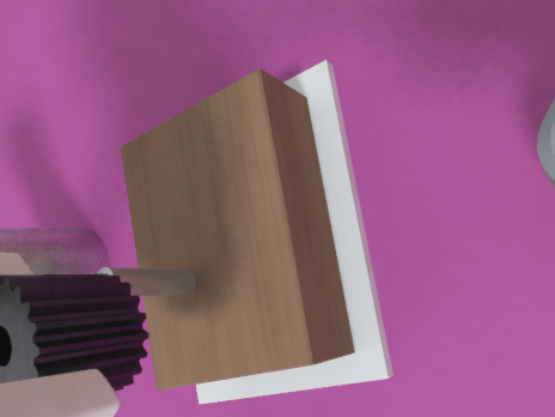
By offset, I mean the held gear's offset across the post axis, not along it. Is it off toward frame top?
No
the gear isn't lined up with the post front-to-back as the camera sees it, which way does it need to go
back, away from the camera
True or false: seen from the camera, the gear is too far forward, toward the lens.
True
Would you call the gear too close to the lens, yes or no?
Yes
